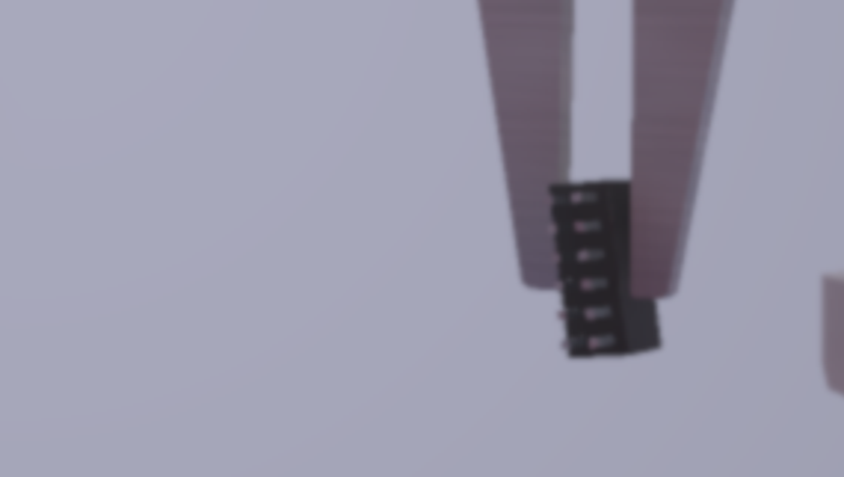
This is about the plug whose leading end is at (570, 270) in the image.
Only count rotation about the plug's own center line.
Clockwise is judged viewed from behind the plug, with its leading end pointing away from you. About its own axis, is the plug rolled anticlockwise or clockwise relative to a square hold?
clockwise
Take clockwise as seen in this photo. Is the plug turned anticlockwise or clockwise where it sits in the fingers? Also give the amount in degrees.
anticlockwise, 8°
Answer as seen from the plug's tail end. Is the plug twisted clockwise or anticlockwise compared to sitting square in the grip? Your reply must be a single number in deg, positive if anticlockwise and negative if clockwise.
-8
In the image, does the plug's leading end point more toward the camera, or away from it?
toward
